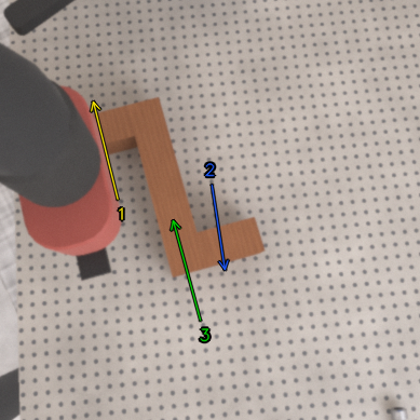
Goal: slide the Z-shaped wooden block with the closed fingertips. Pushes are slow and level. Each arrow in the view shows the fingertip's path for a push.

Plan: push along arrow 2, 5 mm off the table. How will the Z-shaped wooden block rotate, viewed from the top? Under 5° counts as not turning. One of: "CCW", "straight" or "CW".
CW
